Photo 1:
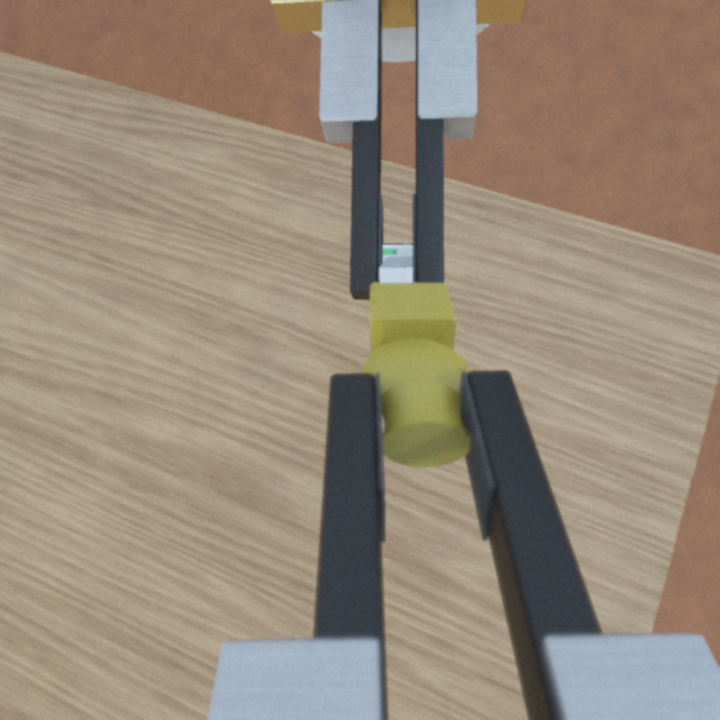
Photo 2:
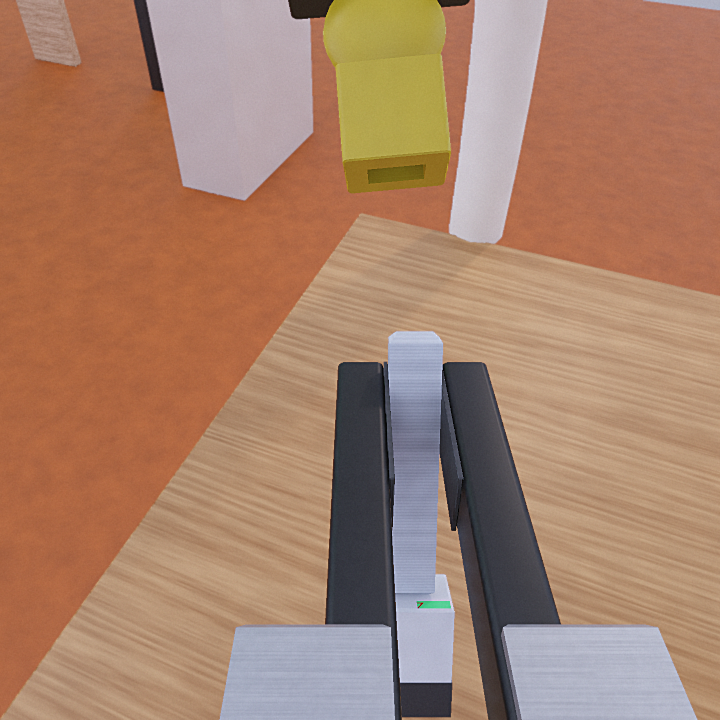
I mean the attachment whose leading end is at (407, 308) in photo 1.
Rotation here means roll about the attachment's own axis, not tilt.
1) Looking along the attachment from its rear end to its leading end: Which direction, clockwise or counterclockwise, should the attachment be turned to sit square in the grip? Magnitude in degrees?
counterclockwise, 2°
